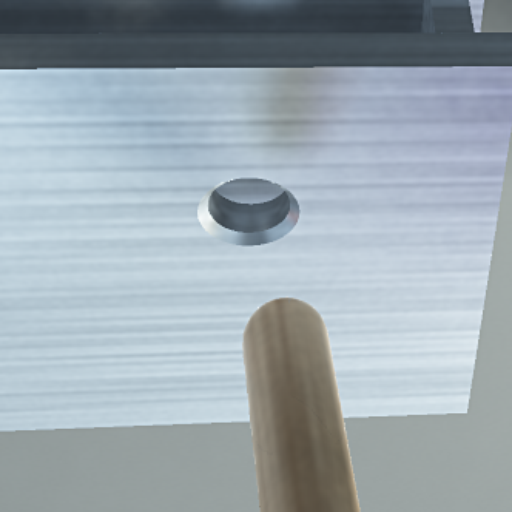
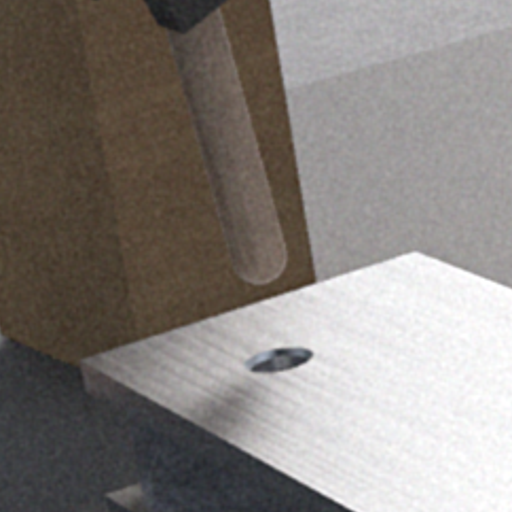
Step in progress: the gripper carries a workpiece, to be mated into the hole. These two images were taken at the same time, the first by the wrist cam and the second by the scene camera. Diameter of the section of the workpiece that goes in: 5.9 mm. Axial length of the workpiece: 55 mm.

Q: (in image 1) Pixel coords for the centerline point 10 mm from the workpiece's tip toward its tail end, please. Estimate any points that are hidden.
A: x=298, y=431
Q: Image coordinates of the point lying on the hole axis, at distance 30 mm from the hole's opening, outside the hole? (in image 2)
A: x=231, y=85
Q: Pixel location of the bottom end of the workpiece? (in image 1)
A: x=280, y=308
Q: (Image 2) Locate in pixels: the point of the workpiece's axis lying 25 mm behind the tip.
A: x=202, y=53
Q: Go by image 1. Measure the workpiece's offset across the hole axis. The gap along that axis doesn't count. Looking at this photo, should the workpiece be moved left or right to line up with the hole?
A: It should be moved left.
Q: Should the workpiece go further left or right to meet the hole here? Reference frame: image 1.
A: left
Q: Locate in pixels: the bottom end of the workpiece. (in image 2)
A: x=266, y=281
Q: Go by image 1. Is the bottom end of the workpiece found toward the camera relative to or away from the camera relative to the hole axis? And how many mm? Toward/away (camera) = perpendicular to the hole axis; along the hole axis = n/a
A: away, 1.1 mm
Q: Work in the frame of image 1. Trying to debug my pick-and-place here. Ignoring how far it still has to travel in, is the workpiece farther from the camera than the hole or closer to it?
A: Farther
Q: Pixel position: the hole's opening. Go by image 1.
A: x=248, y=212
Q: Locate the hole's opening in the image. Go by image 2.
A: x=278, y=360
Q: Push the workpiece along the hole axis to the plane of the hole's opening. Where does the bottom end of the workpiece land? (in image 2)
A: x=277, y=351
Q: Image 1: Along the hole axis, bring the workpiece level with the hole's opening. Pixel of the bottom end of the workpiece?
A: x=282, y=222
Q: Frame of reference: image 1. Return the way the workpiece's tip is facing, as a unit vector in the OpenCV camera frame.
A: [-0.22, -0.57, 0.79]
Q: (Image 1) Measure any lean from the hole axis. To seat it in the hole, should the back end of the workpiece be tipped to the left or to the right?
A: left
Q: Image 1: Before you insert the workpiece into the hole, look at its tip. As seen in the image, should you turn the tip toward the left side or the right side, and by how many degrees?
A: The right side, 7.0 degrees
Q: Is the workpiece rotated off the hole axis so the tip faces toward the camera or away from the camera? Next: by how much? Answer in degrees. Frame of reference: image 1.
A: away, 3.5°
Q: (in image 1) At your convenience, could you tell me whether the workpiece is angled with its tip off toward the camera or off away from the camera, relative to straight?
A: Away
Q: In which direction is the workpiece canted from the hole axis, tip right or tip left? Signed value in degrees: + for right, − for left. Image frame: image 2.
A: 5.9
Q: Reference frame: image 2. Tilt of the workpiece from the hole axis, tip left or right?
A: right
